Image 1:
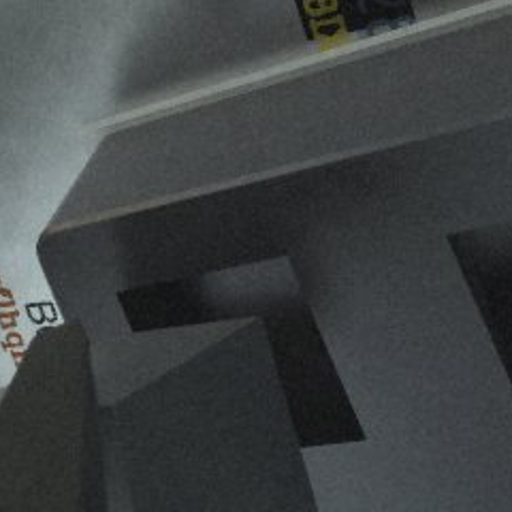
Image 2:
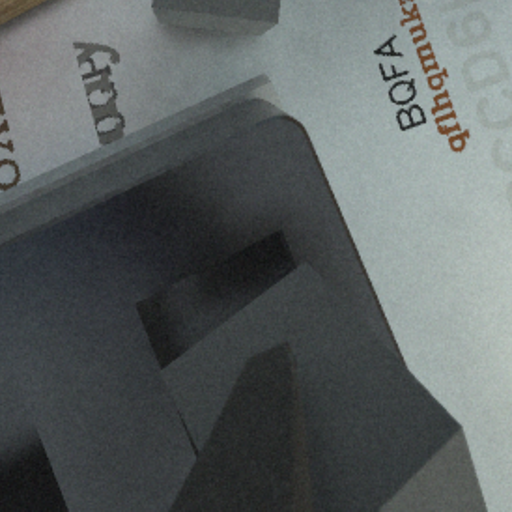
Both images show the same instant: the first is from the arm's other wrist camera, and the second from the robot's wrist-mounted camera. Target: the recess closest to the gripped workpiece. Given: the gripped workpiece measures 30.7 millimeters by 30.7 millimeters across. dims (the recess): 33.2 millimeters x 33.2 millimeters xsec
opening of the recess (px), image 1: (235, 362)
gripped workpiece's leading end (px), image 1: (208, 435)
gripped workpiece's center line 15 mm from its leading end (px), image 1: (157, 475)
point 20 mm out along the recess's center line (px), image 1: (219, 458)
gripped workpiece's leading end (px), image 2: (262, 371)
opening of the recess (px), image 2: (240, 341)
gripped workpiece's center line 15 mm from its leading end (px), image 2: (305, 436)
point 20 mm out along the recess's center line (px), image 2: (253, 392)
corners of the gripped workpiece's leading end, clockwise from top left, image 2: (159, 371), (305, 260), (347, 372), (218, 484)
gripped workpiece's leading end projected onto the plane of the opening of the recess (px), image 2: (251, 334)
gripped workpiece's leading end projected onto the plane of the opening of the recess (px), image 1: (221, 365)
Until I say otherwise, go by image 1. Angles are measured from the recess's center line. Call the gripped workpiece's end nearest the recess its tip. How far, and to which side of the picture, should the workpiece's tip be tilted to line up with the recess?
23° to the left
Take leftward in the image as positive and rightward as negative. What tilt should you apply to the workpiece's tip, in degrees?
23°
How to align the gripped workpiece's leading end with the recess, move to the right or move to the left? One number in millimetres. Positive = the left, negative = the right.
-2
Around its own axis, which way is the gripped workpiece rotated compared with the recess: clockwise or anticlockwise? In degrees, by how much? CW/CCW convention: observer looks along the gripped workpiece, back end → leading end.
2° anticlockwise
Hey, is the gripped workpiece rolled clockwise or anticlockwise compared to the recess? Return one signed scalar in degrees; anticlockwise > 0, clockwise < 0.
+2
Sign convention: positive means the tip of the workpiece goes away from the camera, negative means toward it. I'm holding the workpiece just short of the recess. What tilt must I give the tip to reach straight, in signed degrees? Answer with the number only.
-14
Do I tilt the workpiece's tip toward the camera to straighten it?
Yes.
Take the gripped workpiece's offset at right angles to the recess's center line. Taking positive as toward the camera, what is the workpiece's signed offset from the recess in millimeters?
-1 mm
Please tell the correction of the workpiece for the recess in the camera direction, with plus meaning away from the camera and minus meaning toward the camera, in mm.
-1 mm
